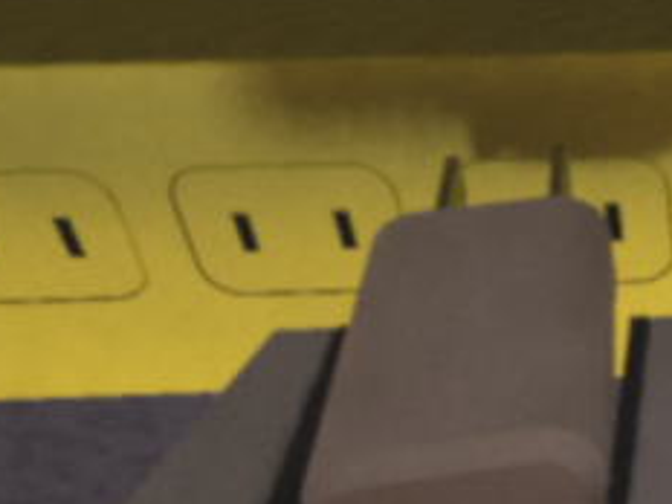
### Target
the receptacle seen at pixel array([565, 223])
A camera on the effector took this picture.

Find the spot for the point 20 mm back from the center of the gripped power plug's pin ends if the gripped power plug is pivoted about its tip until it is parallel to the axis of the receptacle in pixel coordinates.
(475, 286)
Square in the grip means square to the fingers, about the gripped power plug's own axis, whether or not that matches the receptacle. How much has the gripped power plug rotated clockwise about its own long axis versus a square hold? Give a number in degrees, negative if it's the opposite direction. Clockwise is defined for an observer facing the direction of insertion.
-2
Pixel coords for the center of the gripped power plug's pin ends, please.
(510, 168)
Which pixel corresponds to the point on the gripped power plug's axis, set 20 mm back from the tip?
(495, 280)
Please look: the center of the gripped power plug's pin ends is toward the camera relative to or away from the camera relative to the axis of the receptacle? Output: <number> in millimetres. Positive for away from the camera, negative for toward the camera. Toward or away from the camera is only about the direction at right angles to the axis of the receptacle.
-11
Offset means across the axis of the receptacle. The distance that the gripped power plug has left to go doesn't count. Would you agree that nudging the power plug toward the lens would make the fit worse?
Yes
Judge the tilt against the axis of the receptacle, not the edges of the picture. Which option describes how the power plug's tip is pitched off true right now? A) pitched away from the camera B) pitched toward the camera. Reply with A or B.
A
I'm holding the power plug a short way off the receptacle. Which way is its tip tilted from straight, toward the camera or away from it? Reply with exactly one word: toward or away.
away
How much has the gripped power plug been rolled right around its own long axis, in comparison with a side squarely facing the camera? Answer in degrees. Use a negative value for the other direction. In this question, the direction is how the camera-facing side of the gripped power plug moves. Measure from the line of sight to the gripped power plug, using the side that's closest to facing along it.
-15
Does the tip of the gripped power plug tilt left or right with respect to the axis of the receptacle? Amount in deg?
Left, 5 degrees
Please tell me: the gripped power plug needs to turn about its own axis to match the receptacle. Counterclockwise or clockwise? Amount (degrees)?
Clockwise, 2 degrees
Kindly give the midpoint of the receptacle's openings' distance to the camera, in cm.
16.0 cm
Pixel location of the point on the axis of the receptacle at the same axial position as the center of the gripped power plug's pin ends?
(561, 243)
